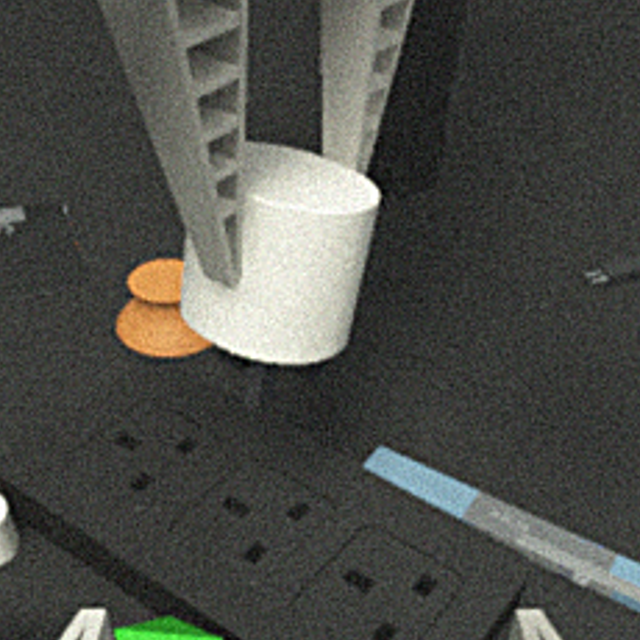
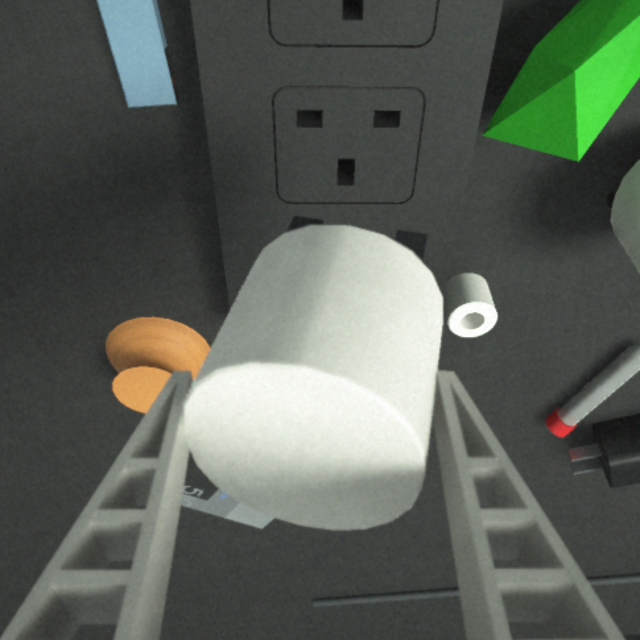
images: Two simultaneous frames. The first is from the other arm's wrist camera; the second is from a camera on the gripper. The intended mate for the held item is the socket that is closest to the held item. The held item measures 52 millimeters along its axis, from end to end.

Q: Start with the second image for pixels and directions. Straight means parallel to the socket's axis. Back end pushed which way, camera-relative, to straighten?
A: Away from the camera.

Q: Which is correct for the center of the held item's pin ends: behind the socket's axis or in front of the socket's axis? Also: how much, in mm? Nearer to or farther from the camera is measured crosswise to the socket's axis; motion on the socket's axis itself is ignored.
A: In front, 2.4 mm

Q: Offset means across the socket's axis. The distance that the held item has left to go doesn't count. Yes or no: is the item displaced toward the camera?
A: Yes

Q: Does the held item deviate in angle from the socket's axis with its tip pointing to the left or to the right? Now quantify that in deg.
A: Right, 13°

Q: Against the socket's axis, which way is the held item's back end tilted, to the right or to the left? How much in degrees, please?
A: Left, 13°

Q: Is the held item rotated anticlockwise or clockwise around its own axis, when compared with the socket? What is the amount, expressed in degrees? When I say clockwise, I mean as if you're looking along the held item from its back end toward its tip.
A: 0°
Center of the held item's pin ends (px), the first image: [256, 376]
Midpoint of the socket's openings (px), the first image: [253, 517]
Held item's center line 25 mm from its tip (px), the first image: [270, 286]
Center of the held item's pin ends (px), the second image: [357, 266]
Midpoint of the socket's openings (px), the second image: [346, 149]
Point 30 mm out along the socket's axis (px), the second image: [351, 205]
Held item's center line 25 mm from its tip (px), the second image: [334, 344]
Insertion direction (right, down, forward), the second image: [-0.01, -0.69, 0.73]
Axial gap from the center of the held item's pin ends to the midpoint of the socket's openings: 58.5 mm
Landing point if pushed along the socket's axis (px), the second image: [347, 142]
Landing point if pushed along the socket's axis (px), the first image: [259, 520]
